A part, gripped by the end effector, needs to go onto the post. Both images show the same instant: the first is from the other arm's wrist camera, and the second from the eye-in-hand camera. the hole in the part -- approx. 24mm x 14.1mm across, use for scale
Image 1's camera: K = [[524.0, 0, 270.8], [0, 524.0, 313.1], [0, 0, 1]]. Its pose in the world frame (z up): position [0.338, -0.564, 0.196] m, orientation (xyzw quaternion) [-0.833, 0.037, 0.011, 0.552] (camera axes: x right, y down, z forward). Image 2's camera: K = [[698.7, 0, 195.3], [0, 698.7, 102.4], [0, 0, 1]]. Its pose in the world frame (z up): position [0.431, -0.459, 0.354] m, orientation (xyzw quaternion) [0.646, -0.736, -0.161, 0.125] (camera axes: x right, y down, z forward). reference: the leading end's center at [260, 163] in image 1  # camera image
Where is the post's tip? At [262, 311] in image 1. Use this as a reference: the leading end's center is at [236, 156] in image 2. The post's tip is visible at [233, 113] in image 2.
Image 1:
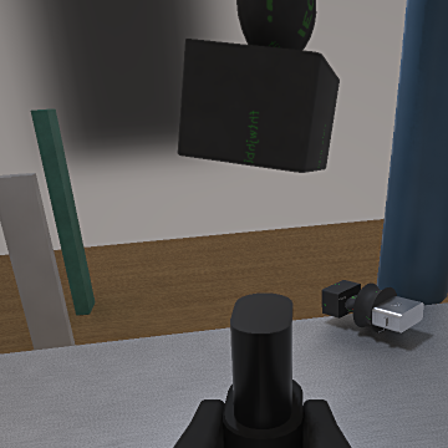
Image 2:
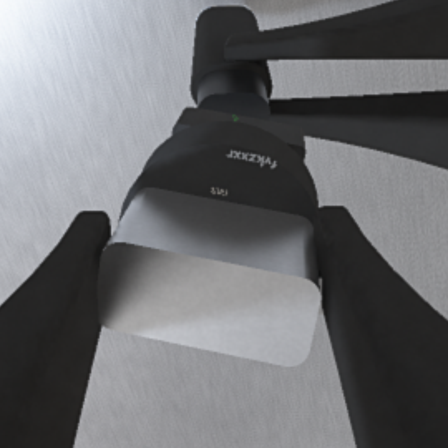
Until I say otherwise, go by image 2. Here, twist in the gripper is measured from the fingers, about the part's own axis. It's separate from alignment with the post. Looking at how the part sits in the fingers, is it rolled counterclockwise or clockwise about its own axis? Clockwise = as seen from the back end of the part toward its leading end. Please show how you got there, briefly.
Across its leading end, its midline runs from [177, 145] to [296, 167]
Square in the fingers, that would run from [177, 156] to [297, 157]
So it's rolled about 11° clockwise
Answer: Clockwise
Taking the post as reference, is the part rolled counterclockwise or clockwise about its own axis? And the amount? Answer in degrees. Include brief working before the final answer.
Across its leading end, its midline runs from [177, 145] to [296, 167]
Matched to the post, that would run from [177, 155] to [297, 157]
So it's rolled about 10° clockwise
Answer: Clockwise, 10°
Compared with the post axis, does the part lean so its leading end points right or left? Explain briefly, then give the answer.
Leading end at [236, 156]
50 mm back along its center line: [221, 229]
If it were straight, that would be at [244, 257]
The difference has a component of 21.4 px left
At about 4.8 px/mm, that's 21.4 / 4.8 = 4.5 mm
Its back end leans asin(4.5 / 50) = 5° that way, so its leading end points right
Answer: Right
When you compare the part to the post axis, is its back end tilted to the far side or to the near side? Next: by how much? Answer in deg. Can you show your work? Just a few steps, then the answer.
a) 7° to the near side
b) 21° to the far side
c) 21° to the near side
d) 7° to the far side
If it were straight, the part would be seen about 25° from end-on
It's seen about 18° from end-on
Its back end leans 25 - 18 = 7° to the near side, so its leading end points to the far side
Answer: a
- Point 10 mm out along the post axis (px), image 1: [261, 269]
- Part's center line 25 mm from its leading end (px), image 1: [276, 26]
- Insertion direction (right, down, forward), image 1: [0.01, 0.92, 0.40]
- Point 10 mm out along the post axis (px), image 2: [234, 125]
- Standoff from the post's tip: 32.9 mm
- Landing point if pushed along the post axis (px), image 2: [233, 113]
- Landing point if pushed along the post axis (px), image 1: [262, 311]
